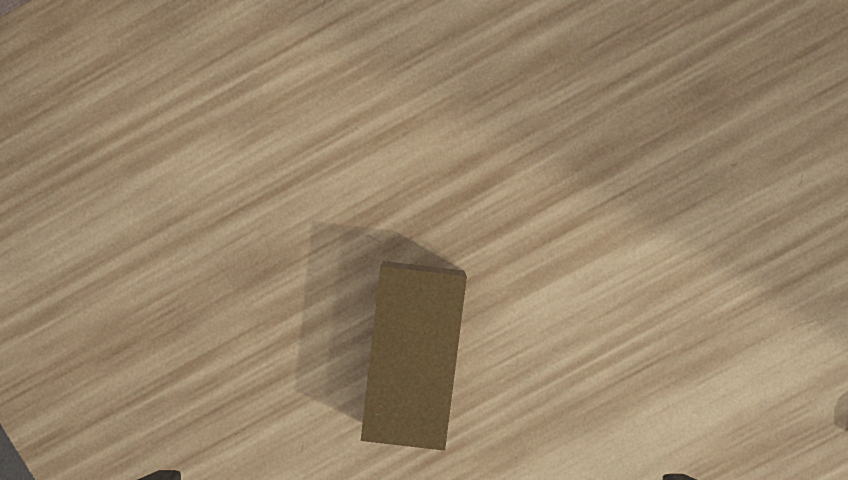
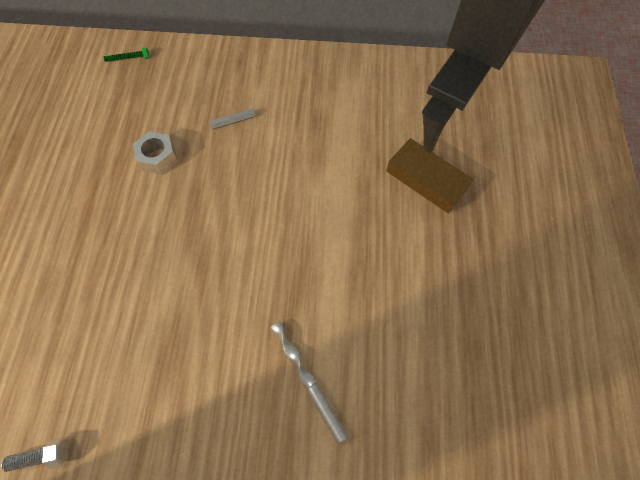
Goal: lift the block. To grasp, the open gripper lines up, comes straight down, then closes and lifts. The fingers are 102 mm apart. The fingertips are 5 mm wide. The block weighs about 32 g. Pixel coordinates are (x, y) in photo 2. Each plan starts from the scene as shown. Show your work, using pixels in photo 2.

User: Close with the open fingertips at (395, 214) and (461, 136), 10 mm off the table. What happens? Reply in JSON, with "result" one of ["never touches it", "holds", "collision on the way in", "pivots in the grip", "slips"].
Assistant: Way in: clear.
The fingers overlap it by 6 mm from their tips.
Width at the pads: 31 mm
Once gripped, the pads press on it head-on.
Weight: about 32 g
Center of mass: (428, 175), 0 mm horizontally from the middle of where it's gripped
The pads can hold that.
Answer: {"result": "holds"}

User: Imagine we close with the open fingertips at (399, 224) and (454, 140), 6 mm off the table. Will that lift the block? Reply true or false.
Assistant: Way in: clear.
The fingers overlap it by 10 mm from their tips.
Width at the pads: 32 mm
Once gripped, the pads press on it about 5° from head-on.
Weight: about 32 g
Center of mass: (428, 175), 2 mm horizontally from the middle of where it's gripped
The pads can hold that.
Answer: true
